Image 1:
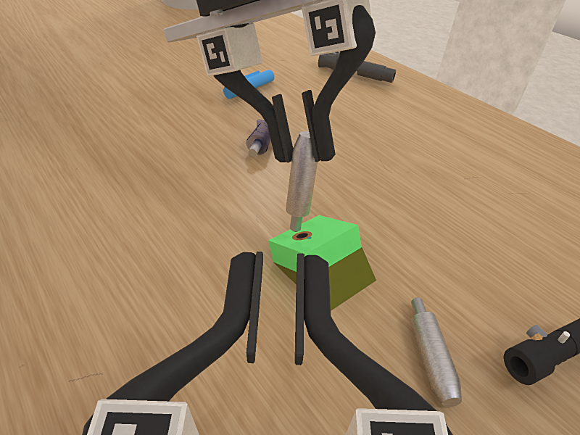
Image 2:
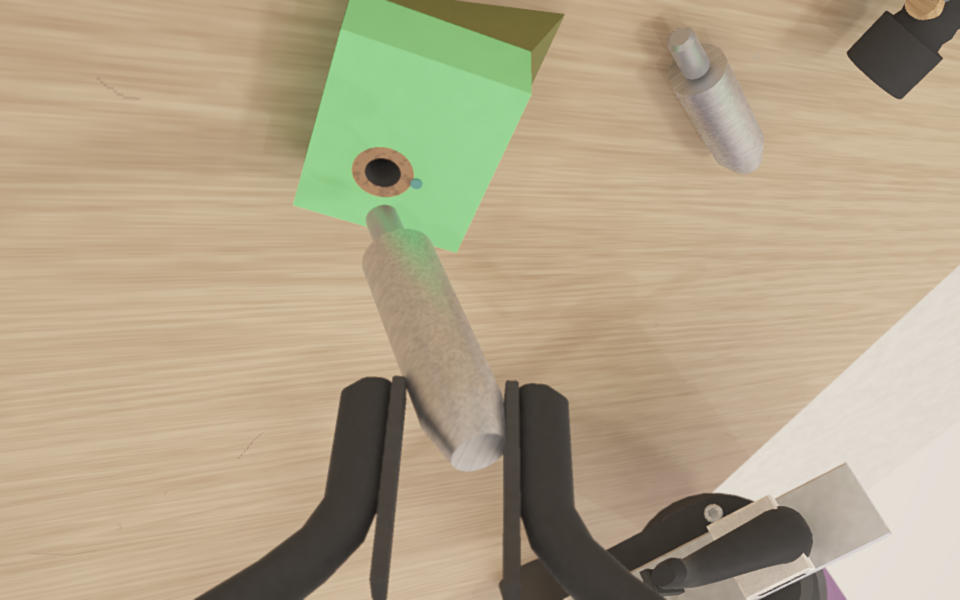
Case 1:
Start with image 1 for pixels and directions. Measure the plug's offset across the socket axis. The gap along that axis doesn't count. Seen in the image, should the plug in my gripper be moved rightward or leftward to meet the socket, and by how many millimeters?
Rightward, 2.7 mm
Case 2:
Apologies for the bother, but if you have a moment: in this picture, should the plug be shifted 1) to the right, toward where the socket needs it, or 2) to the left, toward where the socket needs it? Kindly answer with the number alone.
1
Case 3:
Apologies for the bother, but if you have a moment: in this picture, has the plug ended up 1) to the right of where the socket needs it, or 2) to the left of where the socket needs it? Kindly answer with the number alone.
2
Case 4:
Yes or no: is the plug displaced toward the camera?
Yes
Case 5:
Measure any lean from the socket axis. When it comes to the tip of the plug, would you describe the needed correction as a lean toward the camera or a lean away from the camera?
Toward
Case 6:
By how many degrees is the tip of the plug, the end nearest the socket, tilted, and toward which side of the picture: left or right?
17° to the left
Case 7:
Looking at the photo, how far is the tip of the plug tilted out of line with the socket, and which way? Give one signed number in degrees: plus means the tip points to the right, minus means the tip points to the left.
-17°
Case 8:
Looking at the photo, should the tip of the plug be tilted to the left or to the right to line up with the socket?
To the right.
